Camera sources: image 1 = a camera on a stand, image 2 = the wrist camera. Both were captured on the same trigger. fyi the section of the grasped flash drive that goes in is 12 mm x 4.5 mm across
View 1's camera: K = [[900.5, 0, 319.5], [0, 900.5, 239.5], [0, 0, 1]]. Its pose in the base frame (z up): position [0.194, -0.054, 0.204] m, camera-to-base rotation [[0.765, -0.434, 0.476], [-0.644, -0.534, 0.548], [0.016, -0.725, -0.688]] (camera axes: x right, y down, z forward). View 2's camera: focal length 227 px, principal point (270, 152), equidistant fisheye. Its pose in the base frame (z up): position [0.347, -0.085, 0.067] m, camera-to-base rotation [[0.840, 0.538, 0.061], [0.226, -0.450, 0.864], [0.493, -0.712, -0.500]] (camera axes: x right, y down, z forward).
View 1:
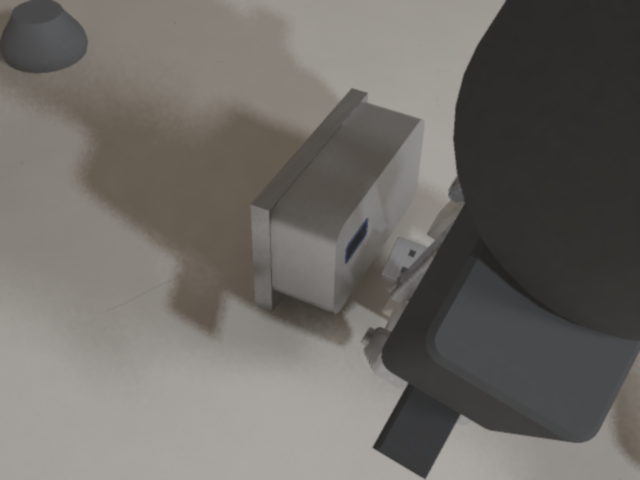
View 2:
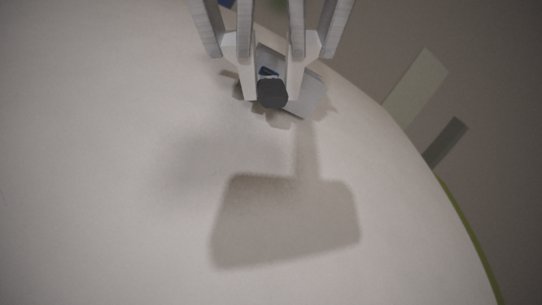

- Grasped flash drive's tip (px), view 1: (390, 257)
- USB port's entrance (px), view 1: (356, 240)
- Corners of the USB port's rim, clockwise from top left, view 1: (366, 220), (365, 233), (346, 260), (347, 247)
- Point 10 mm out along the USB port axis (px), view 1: (388, 252)
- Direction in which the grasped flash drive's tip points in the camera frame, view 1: [-0.87, -0.35, 0.34]
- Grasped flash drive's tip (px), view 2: (268, 78)
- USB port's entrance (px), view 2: (268, 73)
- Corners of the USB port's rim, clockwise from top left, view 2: (262, 67), (277, 74), (274, 80), (259, 73)
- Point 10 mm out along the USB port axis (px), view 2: (270, 78)
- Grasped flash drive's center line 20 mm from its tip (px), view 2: (271, 89)
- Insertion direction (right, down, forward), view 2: [-0.12, -0.62, 0.77]
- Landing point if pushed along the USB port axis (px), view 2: (267, 73)
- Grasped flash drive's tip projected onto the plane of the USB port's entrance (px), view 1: (354, 244)
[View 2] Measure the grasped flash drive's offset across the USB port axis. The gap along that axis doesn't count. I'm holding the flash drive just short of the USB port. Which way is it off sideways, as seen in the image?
Left.
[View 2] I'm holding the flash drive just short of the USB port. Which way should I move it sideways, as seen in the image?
Right.
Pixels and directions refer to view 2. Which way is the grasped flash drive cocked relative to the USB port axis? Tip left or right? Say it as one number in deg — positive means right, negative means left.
1
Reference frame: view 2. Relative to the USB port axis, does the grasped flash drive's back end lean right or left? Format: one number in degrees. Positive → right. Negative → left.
-1
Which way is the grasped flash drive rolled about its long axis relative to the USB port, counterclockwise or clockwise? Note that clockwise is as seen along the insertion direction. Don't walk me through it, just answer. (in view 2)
Counterclockwise
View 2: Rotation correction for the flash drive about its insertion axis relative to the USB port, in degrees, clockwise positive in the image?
+30
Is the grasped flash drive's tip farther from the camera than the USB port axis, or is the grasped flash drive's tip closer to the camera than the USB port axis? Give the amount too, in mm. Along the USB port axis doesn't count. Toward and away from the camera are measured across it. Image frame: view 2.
1 mm closer
